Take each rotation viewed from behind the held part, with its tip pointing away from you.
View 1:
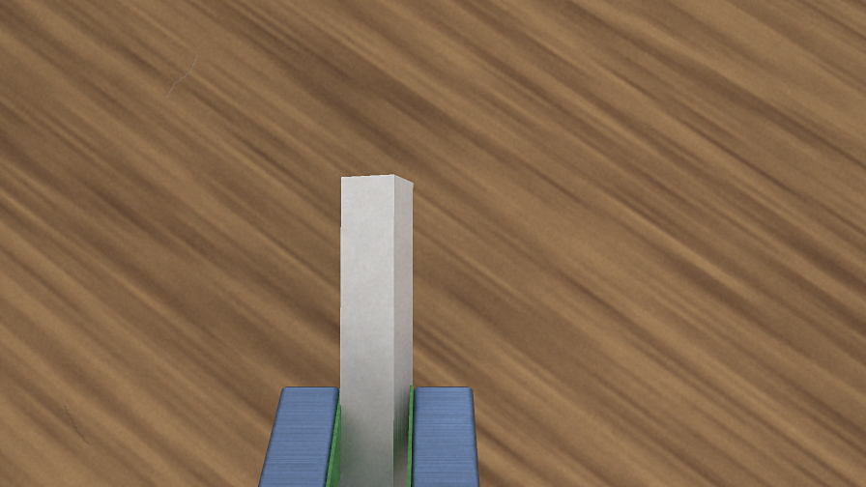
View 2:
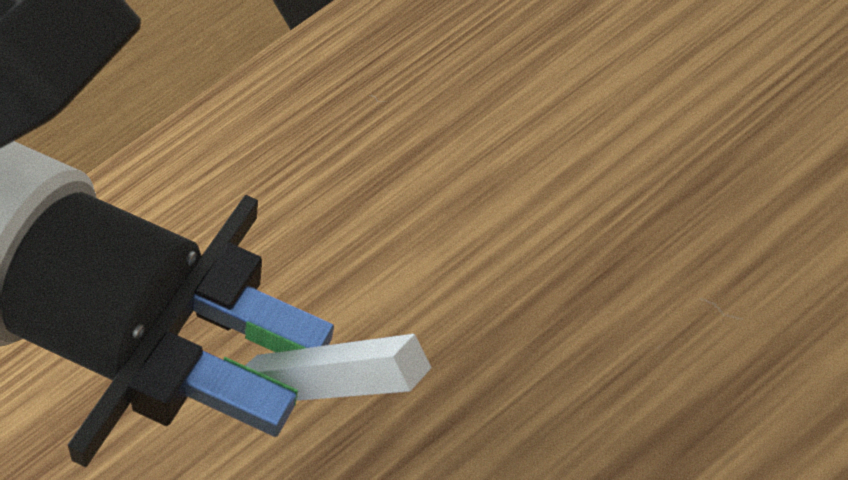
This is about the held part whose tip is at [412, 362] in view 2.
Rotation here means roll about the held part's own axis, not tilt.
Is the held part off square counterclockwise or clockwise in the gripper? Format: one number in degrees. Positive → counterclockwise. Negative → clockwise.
17
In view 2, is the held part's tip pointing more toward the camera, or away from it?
toward
